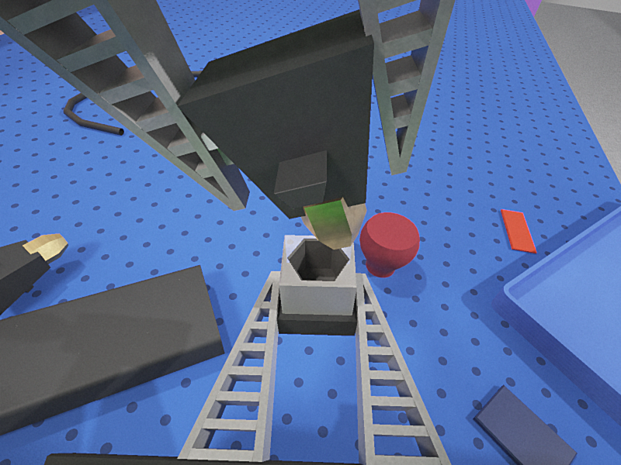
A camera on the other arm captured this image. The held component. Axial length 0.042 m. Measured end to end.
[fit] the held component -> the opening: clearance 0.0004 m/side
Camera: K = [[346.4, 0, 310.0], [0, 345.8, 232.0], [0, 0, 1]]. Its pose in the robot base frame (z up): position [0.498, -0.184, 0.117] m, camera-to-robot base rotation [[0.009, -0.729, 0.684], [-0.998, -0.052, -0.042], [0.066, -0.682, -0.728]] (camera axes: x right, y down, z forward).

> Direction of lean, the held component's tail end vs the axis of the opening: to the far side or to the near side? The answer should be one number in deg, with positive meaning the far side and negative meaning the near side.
1

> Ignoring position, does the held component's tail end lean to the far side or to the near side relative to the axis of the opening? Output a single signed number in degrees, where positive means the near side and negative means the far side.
-1

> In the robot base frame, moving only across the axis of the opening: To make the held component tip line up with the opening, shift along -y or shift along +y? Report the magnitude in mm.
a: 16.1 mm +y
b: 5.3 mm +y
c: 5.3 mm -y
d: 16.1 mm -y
b

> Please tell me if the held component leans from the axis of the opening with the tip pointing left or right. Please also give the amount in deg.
18 degrees right
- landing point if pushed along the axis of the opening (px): (339, 267)

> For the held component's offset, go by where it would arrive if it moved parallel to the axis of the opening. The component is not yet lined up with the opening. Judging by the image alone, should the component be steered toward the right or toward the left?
Toward the left

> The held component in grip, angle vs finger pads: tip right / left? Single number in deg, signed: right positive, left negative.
0
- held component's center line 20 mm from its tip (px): (317, 168)

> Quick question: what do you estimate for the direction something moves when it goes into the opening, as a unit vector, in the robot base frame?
[0.00, -0.07, -1.00]
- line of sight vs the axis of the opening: 39 degrees
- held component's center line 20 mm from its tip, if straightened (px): (348, 167)
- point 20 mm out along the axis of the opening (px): (319, 202)

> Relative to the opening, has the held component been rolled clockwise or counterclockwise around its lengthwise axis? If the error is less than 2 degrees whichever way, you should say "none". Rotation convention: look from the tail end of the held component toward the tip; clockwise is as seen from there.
none
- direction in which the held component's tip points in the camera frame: [0.30, 0.68, 0.66]
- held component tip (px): (341, 237)

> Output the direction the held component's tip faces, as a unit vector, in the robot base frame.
[-0.04, -0.36, -0.93]
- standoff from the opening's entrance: 11.4 mm

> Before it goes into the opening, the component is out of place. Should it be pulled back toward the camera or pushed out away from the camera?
Pushed out

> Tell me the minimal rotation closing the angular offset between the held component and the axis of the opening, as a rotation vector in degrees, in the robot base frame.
[17, -2, 0]
